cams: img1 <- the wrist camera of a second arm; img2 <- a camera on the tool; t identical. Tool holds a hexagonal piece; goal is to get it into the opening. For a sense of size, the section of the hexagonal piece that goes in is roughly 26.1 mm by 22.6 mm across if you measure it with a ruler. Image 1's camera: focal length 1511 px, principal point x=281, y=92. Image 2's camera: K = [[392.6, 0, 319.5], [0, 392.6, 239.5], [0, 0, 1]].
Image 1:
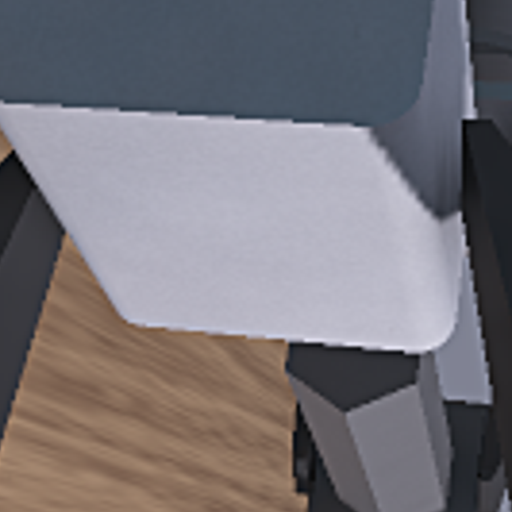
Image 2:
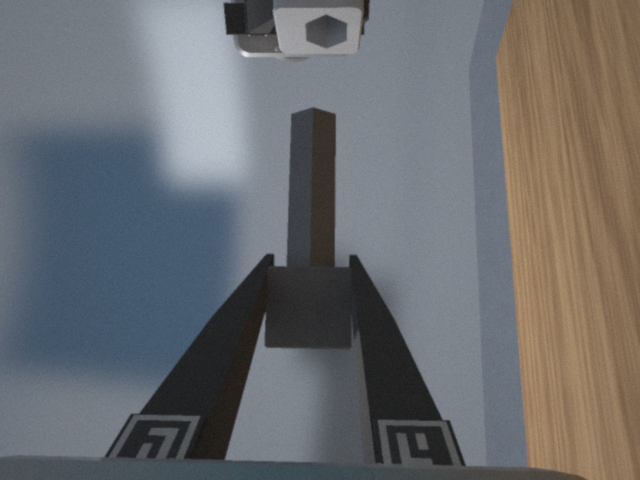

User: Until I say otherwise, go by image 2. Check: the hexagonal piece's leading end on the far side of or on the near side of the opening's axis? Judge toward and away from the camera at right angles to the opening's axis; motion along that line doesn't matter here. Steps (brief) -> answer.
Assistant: Image 2: leading end at x=314, y=120, opening at x=326, y=32
Image 1: leading end at x=355, y=339, opening at x=268, y=210
Let g be the gap along the axis, d the offset away from image 2's camera, and s the offset to the right in image 2
s ≈ -5.9 mm
In image 2 it looks 40.4 mm out along the axis: 0.78 g + 0.63 d + 0.01 s = 40.4
In image 1 it looks 6.4 mm across the axis (right is positive): -0.43 d - 0.9 s = 6.4
Solving: g = 53.9 mm, d = -2.5 mm
Answer: near side
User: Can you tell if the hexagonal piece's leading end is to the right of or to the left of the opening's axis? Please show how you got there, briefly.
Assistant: Leading end at x=314, y=120, opening at x=326, y=32
Gap along the axis ≈ 54.2 mm
Pushed straight in, it lands at x=315, y=29
Its miss has a component of 10.7 px left
Scale that way ≈ 1.82 px/mm
Offset = 10.7 / 1.82 = 5.9 mm
Answer: left
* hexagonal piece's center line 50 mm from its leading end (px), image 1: x=383, y=432
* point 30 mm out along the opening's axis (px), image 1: x=299, y=294
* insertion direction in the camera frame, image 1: [-0.15, -0.51, -0.85]
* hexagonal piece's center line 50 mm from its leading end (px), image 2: x=312, y=213
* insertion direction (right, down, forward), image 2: [0.01, -0.98, 0.20]
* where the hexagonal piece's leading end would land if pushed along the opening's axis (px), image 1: x=312, y=196
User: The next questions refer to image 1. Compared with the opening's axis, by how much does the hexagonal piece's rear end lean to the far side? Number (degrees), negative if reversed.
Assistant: 0
